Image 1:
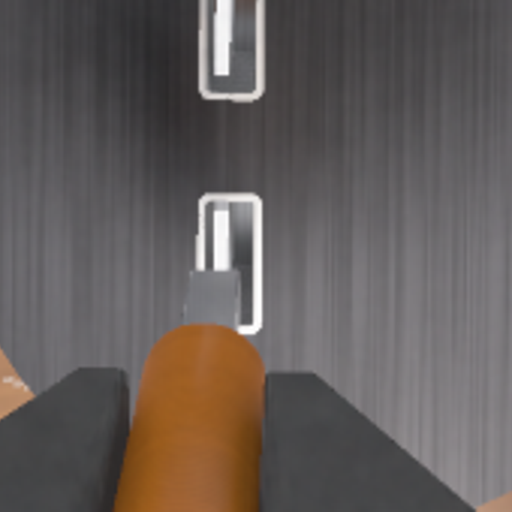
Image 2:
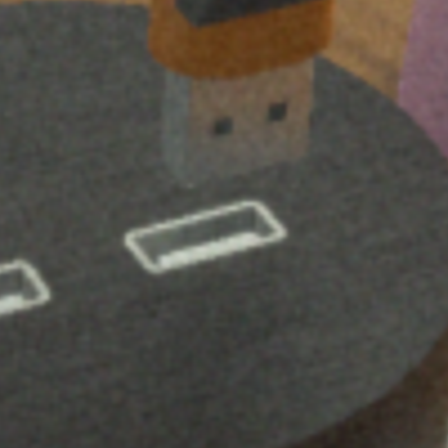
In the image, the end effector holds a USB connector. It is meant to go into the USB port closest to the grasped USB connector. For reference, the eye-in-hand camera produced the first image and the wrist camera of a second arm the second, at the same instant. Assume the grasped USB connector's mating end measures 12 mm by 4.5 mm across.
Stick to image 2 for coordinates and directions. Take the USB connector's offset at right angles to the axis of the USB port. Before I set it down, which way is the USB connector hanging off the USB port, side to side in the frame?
Right
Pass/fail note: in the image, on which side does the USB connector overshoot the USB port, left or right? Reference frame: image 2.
Right
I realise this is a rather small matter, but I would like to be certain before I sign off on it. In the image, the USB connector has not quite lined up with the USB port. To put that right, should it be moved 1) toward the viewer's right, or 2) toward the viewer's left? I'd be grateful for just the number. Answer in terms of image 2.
2
